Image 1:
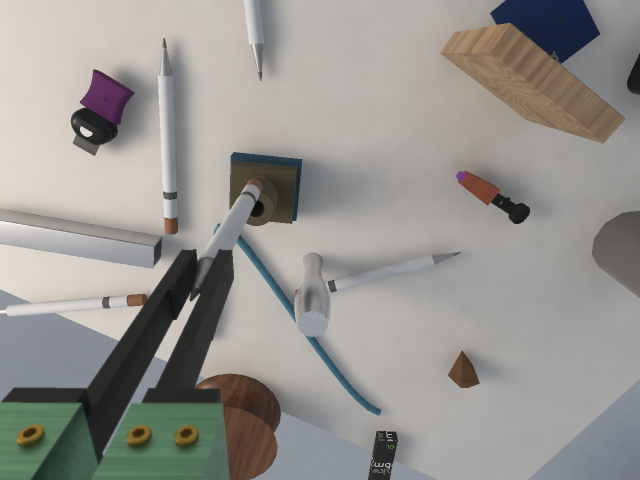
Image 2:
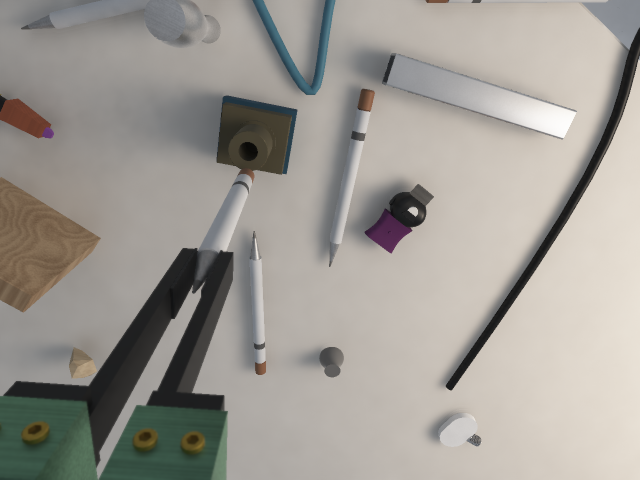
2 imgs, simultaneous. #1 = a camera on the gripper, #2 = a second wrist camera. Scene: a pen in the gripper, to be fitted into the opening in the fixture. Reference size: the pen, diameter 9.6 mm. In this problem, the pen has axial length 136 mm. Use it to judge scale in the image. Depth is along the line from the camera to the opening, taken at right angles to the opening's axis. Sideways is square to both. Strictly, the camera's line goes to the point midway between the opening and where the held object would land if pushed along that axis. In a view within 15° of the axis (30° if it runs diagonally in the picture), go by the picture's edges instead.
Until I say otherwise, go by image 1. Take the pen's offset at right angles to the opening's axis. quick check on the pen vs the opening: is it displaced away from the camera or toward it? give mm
toward the camera, 13.5 mm
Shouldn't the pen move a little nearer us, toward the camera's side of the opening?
No
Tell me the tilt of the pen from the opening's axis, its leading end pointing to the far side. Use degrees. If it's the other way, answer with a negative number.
0
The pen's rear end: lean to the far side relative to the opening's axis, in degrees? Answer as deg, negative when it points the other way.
0
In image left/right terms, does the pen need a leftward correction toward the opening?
No
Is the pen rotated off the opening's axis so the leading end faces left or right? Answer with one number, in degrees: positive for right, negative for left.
1
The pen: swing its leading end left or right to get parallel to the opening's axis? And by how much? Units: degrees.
1 deg left
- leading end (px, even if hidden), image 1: (254, 186)
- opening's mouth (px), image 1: (255, 208)
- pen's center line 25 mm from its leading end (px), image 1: (248, 198)
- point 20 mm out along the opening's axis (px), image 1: (251, 219)
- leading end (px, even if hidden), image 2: (246, 175)
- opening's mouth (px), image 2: (248, 151)
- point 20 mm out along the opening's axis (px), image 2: (243, 159)
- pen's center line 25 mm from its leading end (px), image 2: (241, 187)
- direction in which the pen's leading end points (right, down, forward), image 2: [-0.03, -0.41, 0.91]
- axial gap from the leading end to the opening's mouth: 0.2 mm
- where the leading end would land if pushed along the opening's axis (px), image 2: (246, 175)
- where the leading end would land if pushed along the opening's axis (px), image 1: (254, 186)
